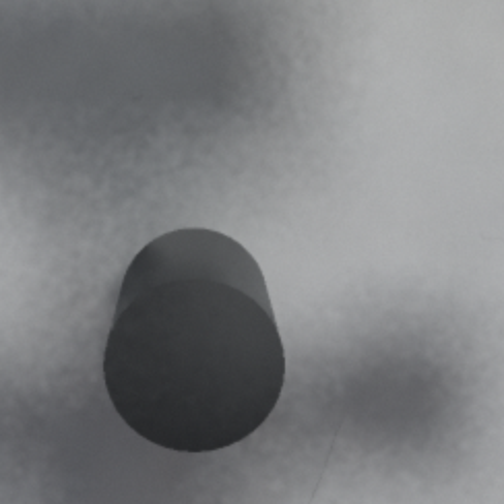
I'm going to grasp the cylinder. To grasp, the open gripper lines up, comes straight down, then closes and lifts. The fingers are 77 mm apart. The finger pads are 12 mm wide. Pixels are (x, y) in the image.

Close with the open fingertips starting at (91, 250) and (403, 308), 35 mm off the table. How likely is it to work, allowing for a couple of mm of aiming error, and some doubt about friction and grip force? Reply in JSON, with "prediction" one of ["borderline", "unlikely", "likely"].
{"prediction": "borderline"}
